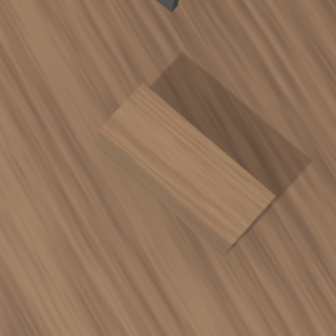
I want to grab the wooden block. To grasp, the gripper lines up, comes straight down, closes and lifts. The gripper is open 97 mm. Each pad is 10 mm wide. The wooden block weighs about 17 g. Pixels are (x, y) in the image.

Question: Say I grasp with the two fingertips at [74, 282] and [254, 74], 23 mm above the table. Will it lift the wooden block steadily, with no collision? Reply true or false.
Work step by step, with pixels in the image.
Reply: Way in: clear.
Between the pads: nothing. They close 3 mm short of it.
Answer: false
